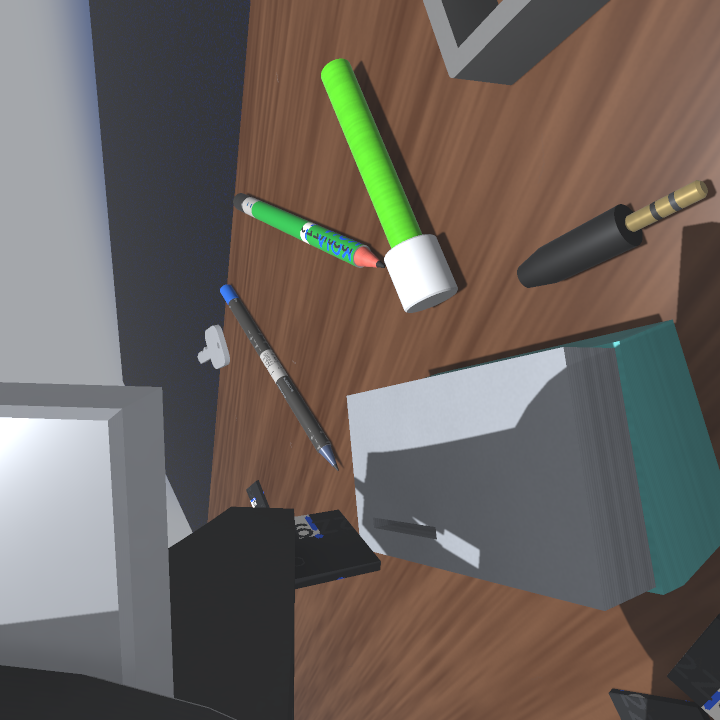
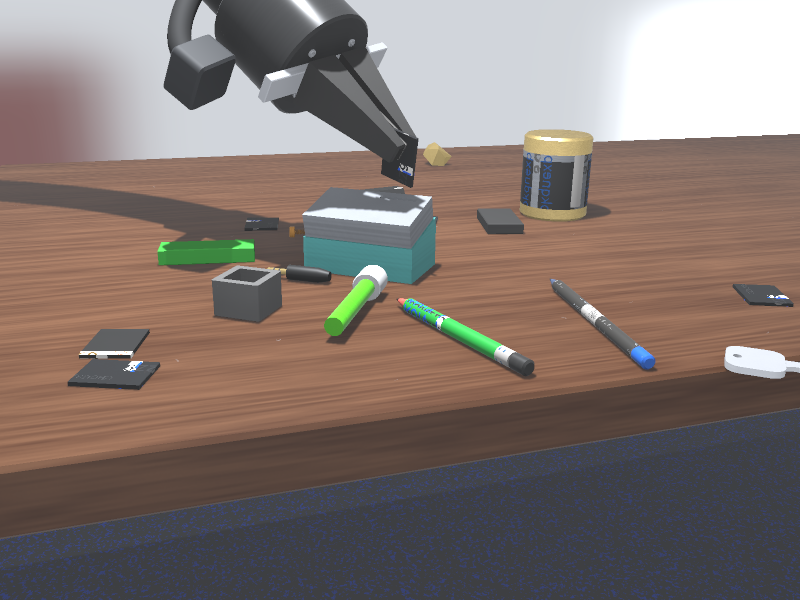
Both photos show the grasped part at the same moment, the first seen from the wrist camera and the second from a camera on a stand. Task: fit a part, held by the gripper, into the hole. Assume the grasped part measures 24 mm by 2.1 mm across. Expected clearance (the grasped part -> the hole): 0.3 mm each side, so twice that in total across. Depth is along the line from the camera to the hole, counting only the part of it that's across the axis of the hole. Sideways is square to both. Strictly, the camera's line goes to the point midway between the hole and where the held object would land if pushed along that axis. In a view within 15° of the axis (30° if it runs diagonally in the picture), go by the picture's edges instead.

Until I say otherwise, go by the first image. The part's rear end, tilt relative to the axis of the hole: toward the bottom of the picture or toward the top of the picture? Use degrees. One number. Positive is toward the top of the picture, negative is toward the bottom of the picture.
+2

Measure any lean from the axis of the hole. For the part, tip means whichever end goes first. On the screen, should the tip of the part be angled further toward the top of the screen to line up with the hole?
Yes

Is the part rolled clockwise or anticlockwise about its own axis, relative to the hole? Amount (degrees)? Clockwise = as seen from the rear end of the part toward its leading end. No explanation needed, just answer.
19° clockwise

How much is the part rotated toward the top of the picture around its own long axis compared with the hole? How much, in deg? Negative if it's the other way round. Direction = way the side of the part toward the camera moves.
-19

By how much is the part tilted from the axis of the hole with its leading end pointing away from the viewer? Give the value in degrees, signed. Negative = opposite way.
-10

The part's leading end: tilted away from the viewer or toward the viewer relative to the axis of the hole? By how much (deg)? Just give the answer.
10° toward
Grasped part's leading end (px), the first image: (358, 536)
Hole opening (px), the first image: (402, 527)
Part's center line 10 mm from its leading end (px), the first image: (315, 545)
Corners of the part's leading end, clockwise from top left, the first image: (339, 509), (381, 560), (381, 570), (339, 517)
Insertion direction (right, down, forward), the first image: [0.84, 0.00, 0.54]
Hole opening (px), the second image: (398, 198)
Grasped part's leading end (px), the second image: (396, 180)
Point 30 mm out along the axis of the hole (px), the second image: (394, 153)
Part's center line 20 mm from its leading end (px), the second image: (399, 150)
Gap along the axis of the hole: 12.3 mm
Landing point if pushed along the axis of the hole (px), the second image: (398, 198)
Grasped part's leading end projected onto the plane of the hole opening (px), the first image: (402, 526)

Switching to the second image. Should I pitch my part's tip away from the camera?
No.
